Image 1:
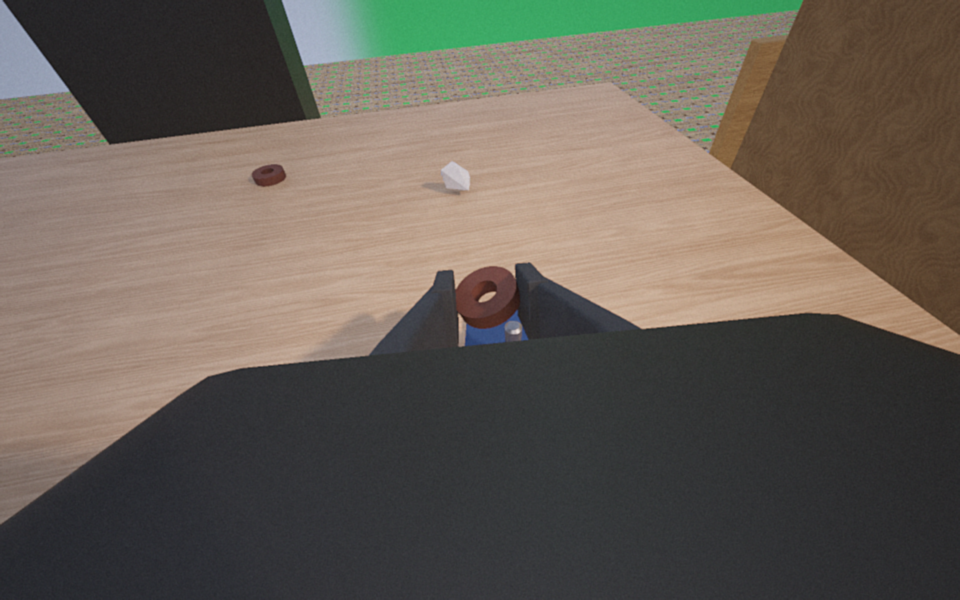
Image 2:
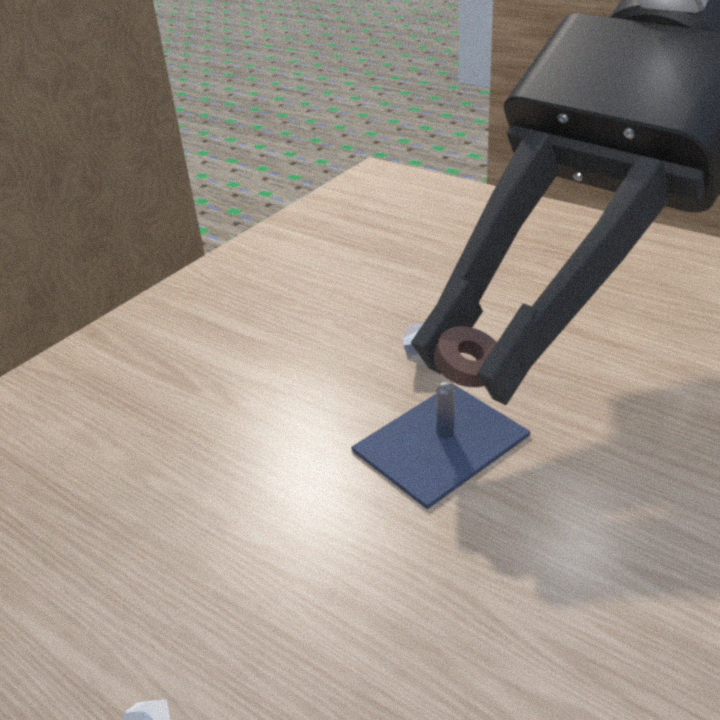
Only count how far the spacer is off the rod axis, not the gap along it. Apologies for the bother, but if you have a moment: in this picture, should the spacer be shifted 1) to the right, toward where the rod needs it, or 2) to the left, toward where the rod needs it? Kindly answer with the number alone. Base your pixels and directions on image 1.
1

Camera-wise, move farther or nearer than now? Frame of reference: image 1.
Farther

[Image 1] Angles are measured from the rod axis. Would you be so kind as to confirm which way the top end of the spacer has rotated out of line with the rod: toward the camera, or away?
Toward

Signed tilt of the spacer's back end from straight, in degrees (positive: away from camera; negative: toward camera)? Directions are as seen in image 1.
-5°

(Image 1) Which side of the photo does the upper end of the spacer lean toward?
The left.

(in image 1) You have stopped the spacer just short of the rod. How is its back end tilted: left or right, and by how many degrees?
Left, 17°
